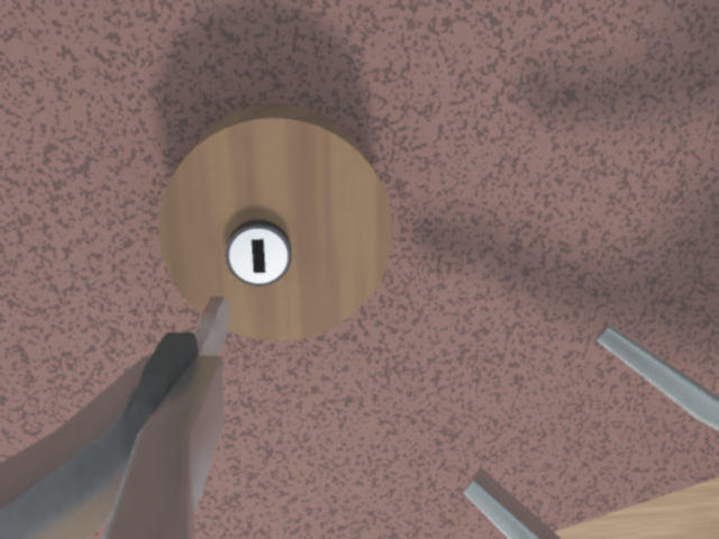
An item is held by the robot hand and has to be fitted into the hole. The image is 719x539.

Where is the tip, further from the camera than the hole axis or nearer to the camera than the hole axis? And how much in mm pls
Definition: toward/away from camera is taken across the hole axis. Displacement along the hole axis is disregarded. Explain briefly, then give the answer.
Tip at (221, 307), hole at (258, 256)
Gap along the axis ≈ 37.3 mm
Pushed straight in, it lands at (235, 250)
Its miss has a component of 1.4 px nearer to the camera
Scale that way ≈ 3.65 px/mm
Offset = 1.4 / 3.65 = 0.4 mm
Final answer: 0.4 mm nearer
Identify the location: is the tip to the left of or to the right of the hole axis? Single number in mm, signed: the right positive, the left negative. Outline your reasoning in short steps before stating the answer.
Tip at (221, 307), hole at (258, 256)
Gap along the axis ≈ 37.3 mm
Pushed straight in, it lands at (235, 250)
Its miss has a component of 24.1 px to the left
Scale that way ≈ 3.91 px/mm
Offset = 24.1 / 3.91 = 6.2 mm
Final answer: -6.2
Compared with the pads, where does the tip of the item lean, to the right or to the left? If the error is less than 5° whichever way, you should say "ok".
ok
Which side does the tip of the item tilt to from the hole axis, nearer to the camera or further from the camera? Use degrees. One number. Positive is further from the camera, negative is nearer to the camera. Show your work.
Tip at (221, 307)
10 mm back along its center line: (211, 328)
If it were straight, that would be at (217, 327)
The difference has a component of 2.0 px further from the camera
At about 4.73 px/mm, that's 2.0 / 4.73 = 0.4 mm
Its tail end leans asin(0.4 / 10) = 2° that way, so its tip points nearer to the camera
Final answer: -2
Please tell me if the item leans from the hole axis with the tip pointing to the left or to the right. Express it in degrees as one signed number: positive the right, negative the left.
6
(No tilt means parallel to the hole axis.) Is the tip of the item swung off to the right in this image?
Yes.
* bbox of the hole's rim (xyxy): [250, 238, 266, 273]
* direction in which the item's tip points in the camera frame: [0.01, -0.37, 0.93]
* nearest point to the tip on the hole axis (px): (251, 313)
